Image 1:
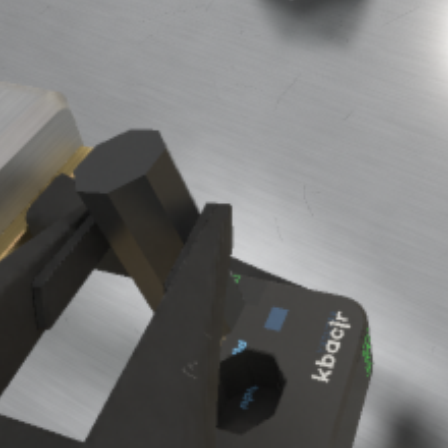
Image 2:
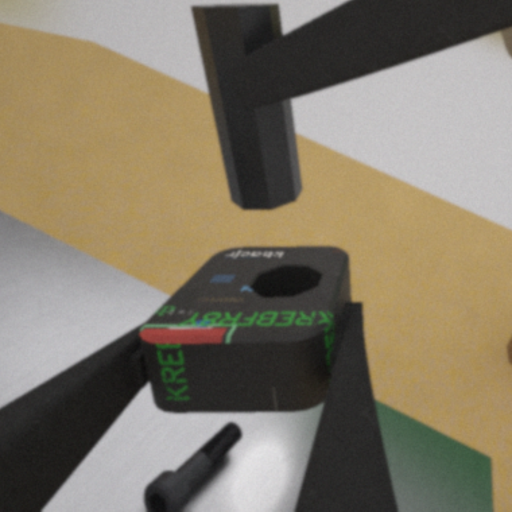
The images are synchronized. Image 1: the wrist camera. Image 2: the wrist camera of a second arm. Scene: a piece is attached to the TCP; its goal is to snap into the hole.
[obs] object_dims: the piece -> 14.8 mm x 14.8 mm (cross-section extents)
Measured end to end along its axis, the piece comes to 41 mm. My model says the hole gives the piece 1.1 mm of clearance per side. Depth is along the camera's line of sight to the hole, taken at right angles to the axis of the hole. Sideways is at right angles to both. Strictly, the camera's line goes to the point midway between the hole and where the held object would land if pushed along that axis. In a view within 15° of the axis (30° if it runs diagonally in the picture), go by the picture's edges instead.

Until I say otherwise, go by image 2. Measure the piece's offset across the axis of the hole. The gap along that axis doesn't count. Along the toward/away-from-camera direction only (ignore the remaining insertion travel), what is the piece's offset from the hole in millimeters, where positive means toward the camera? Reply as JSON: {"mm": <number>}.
{"mm": 3.2}
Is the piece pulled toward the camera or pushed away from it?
pulled
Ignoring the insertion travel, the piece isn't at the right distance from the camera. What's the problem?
It's too close to the camera.
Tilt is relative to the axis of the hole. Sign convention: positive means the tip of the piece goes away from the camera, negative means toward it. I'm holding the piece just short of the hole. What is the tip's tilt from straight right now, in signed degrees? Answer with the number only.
9
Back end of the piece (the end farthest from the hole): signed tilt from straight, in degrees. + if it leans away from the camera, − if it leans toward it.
-9°
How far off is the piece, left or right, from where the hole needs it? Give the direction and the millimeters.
2.5 mm left
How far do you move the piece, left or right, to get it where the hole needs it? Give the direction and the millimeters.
2.5 mm right
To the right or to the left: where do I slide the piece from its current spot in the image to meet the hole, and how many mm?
To the right, 2.5 mm
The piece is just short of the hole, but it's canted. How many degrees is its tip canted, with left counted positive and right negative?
-3°
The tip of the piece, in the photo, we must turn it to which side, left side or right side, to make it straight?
left
